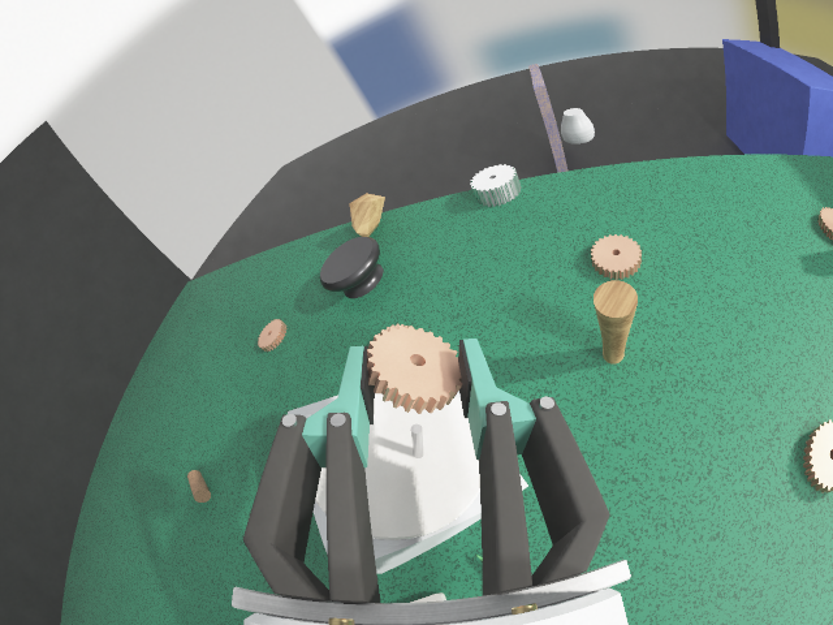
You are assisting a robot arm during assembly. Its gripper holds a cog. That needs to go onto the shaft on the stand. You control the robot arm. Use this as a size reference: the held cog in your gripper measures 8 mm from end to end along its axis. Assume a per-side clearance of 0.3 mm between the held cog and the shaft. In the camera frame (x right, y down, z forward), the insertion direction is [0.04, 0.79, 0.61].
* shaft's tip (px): (416, 428)
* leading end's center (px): (411, 373)
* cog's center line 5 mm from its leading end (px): (415, 364)
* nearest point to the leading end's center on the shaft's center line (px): (411, 371)
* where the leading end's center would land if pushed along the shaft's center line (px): (416, 430)
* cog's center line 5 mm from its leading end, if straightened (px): (411, 364)

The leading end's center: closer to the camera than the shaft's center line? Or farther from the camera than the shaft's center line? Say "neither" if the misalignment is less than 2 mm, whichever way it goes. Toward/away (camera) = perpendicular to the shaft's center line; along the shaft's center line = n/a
neither

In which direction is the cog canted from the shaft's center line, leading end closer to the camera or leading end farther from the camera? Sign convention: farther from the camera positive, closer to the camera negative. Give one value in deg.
2

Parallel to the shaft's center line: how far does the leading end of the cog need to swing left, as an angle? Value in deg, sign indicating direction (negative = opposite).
-19

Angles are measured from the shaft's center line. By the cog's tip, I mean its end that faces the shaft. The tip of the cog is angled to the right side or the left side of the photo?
It is angled to the left side.
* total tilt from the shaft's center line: 20°
